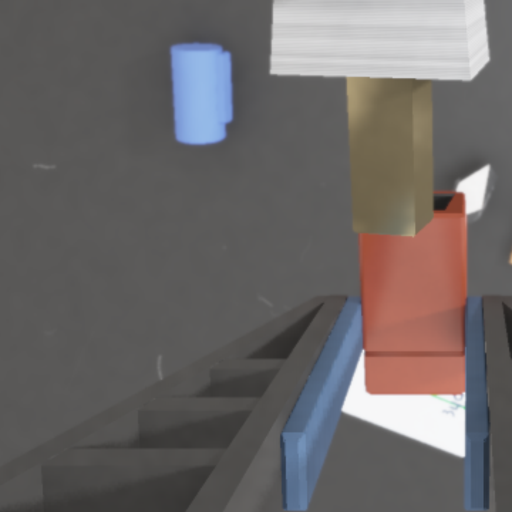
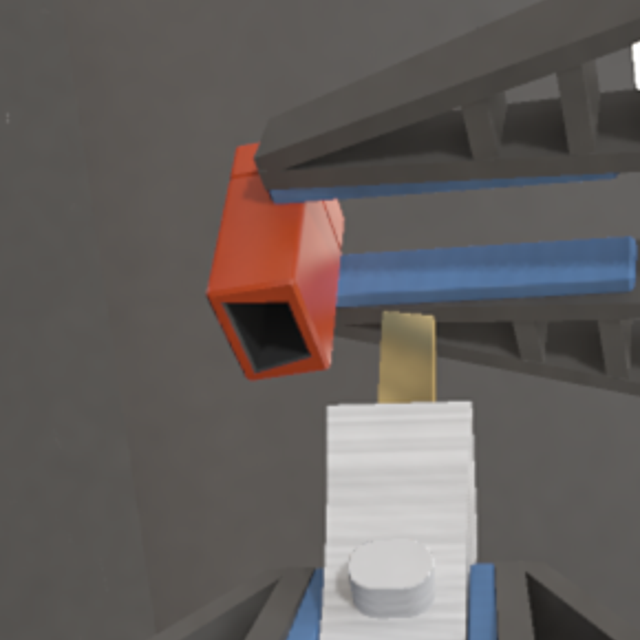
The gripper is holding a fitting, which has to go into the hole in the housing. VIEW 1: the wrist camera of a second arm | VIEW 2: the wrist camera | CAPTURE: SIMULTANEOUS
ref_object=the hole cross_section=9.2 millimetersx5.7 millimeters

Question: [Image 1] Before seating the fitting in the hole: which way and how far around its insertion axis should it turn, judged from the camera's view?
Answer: counterclockwise 10°
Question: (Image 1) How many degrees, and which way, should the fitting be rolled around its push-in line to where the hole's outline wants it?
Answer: 10° counterclockwise.
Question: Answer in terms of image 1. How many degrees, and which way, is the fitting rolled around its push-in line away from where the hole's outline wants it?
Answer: 10° clockwise.
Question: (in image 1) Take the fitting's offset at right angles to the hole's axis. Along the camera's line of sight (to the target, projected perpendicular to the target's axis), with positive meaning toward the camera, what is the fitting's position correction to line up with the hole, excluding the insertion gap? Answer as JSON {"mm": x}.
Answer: {"mm": -14}
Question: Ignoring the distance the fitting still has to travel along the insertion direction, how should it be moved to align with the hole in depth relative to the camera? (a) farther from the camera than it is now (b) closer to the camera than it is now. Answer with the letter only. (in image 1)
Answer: a
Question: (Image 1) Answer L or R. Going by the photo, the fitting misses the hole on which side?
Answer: L
